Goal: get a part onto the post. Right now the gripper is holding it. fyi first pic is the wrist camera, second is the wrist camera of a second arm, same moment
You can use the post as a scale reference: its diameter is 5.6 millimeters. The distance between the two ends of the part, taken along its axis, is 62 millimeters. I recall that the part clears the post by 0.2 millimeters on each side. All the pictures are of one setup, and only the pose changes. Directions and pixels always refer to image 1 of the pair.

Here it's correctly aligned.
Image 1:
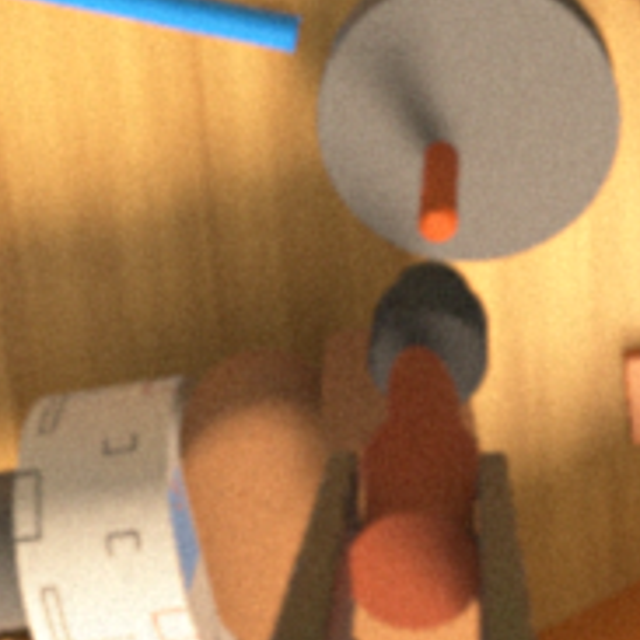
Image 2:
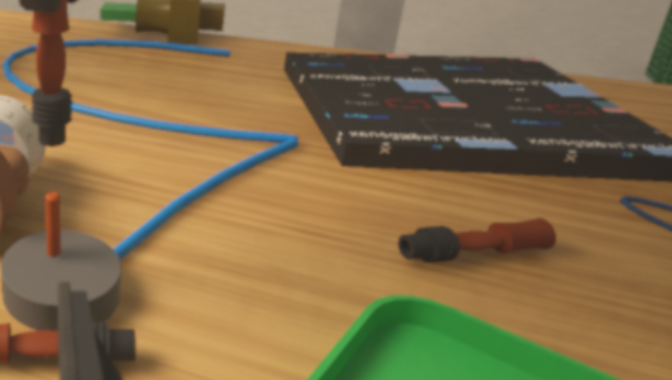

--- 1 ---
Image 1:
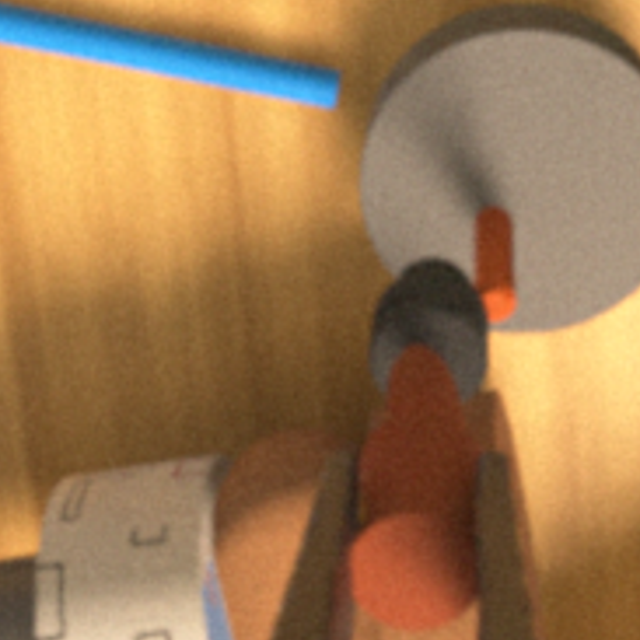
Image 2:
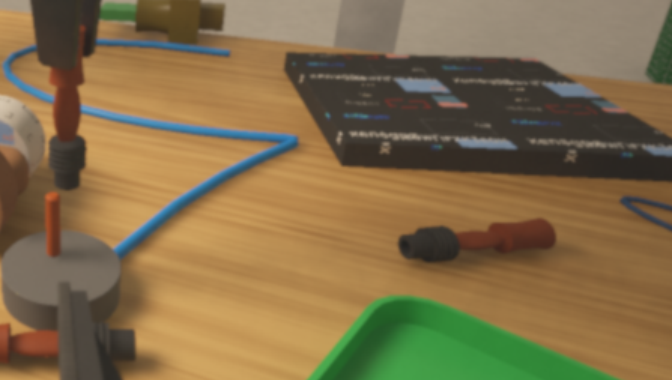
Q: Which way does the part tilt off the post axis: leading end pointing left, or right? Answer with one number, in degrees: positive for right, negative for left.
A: 0
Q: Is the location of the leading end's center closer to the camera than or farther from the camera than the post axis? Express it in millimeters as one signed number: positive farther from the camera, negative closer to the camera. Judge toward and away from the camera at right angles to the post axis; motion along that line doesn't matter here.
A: -2
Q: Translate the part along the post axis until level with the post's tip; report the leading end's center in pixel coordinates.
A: (433, 288)
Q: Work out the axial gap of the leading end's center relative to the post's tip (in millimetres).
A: 1
